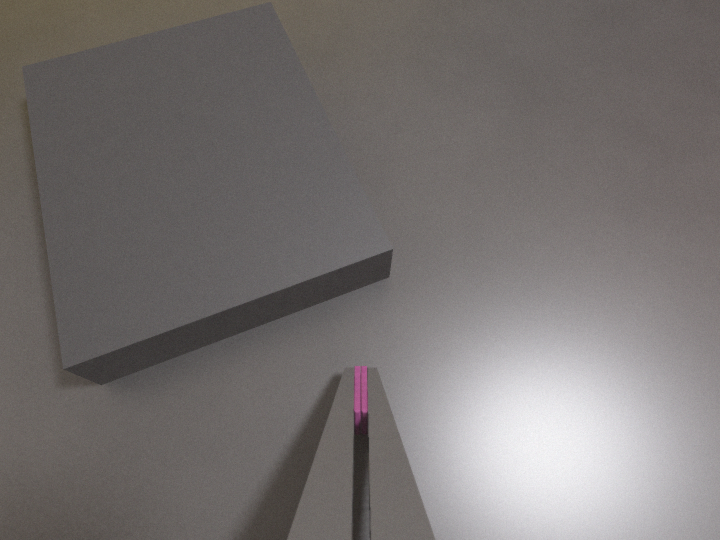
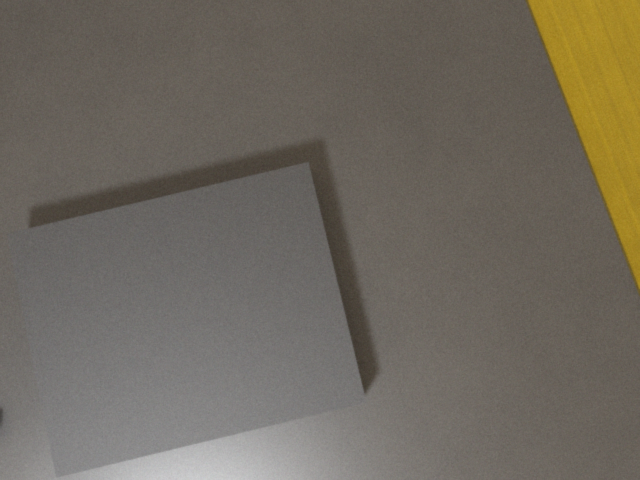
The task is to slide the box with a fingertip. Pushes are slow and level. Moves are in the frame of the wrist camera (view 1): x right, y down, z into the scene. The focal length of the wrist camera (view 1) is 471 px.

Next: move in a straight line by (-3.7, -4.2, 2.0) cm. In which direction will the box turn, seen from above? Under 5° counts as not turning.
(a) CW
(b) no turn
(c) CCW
b
